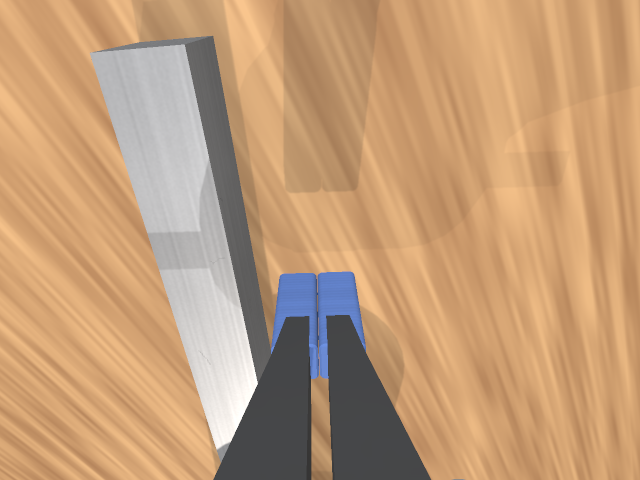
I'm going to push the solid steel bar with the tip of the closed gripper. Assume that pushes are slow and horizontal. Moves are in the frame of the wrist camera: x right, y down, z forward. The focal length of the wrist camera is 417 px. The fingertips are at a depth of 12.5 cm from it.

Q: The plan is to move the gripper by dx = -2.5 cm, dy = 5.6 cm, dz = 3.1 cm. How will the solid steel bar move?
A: It slides, and turns clockwise by about 10° (seen from above).

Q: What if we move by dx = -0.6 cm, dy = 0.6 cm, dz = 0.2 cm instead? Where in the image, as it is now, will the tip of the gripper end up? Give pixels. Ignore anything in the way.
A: (296, 306)
